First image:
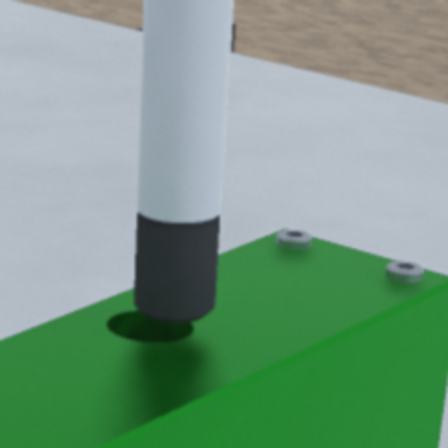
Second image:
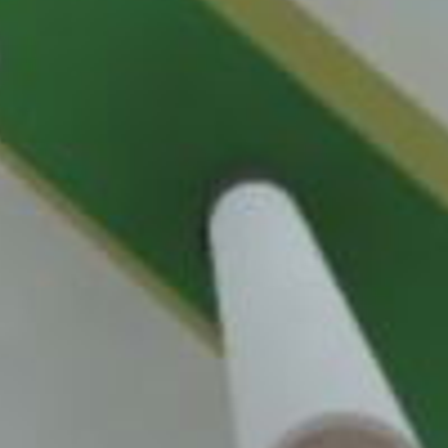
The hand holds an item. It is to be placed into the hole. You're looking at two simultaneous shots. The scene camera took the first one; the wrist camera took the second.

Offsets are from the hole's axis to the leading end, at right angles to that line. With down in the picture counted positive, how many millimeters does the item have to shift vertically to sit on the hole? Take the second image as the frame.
3 mm
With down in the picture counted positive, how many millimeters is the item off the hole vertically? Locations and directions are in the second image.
-3 mm
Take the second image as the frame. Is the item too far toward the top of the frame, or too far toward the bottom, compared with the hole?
Too far toward the top
